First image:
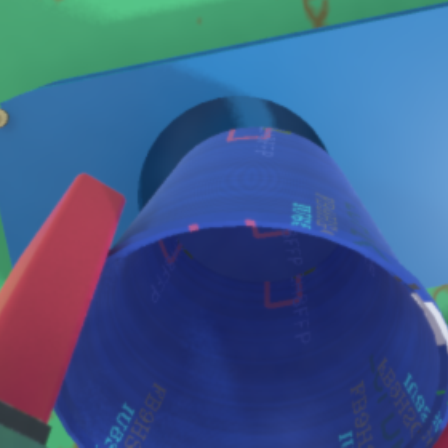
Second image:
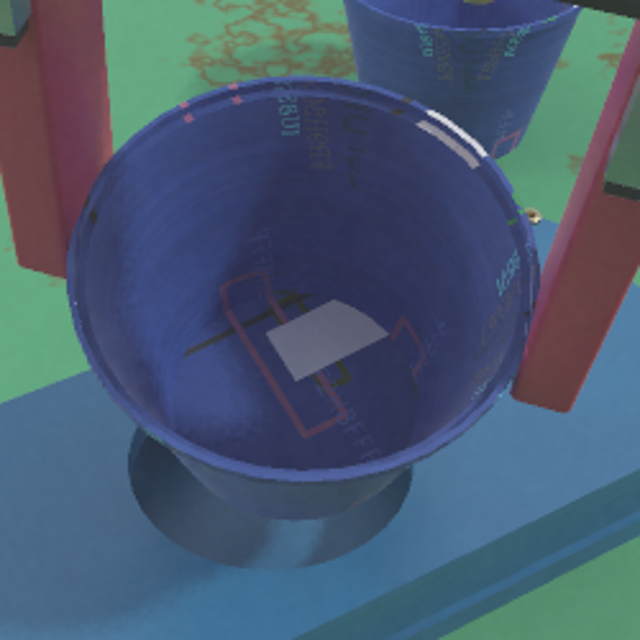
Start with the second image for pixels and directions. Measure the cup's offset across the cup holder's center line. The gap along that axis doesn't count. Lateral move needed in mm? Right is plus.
-4 mm

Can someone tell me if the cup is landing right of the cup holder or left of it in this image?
It's landing right of it.

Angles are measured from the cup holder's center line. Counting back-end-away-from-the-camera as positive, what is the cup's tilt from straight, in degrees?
-19 degrees

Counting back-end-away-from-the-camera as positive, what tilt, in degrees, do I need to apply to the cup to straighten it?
19 degrees

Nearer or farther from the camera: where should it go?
nearer

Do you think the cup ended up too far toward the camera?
No

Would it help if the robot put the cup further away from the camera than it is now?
No
